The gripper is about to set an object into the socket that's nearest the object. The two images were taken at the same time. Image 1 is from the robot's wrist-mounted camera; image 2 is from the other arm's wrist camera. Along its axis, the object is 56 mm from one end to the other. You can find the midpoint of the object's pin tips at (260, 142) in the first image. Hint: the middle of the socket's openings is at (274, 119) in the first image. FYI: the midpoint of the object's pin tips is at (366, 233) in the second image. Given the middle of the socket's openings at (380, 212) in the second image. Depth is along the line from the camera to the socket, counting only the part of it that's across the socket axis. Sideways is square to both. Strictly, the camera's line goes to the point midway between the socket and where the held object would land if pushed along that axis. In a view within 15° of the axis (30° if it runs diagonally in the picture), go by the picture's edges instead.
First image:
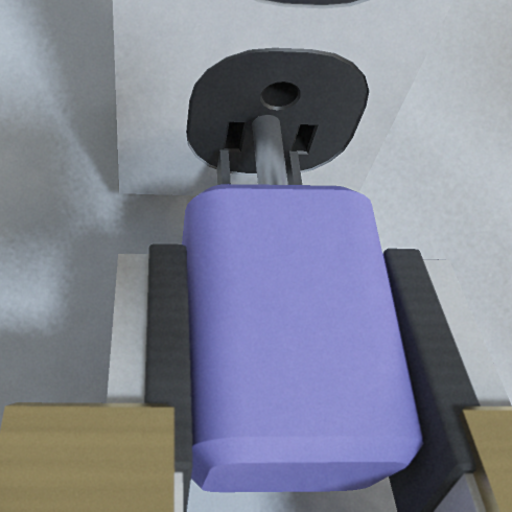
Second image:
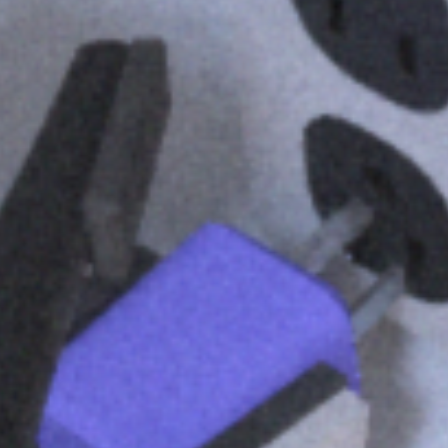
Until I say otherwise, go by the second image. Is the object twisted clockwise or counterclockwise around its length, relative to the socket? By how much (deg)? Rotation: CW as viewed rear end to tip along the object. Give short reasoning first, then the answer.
Across its tip, its midline runs from (330, 212) to (403, 255)
Matched to the socket, that would run from (330, 211) to (403, 255)
So it's rolled about 1° counterclockwise
Answer: Counterclockwise, 1°
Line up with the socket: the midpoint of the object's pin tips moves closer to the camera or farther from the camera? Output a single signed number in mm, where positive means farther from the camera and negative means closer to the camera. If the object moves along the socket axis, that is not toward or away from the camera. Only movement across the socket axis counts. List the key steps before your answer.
The second image: tip at (366, 233), socket at (380, 212)
The first image: tip at (260, 142), socket at (274, 119)
Let g be the gap along the axis, d the offset away from the second image's camera, and s the offset downward in the second image
s ≈ 0.9 mm
In the second image it looks 3.6 mm out along the axis: 0.87 g + 0.49 d = 3.6
In the first image it looks -2.9 mm across the axis (right is positive): -0.72 d + 0.69 s = -2.9
Solving: g = 1.4 mm, d = 4.9 mm
Answer: -4.9
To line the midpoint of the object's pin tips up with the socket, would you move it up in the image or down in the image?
Up
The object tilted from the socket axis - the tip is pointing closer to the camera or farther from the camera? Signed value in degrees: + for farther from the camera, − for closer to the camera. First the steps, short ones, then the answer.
Tip at (366, 233)
30 mm back along its center line: (229, 365)
If it were straight, that would be at (226, 358)
The difference has a component of 2.4 px farther from the camera
At about 2.86 px/mm, that's 2.4 / 2.86 = 0.8 mm
Its rear end leans asin(0.8 / 30) = 2° that way, so its tip points closer to the camera
Answer: -2
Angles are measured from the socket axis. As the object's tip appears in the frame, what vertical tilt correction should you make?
Tip tilted down
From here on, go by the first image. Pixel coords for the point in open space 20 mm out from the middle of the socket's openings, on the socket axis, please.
(285, 215)
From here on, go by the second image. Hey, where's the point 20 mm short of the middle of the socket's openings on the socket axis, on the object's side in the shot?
(288, 295)
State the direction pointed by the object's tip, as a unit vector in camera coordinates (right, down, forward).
[0.61, -0.61, 0.50]
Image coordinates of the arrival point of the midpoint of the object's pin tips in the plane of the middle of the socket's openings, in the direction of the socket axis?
(372, 227)
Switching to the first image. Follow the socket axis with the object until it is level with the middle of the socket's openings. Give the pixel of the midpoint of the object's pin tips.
(259, 136)
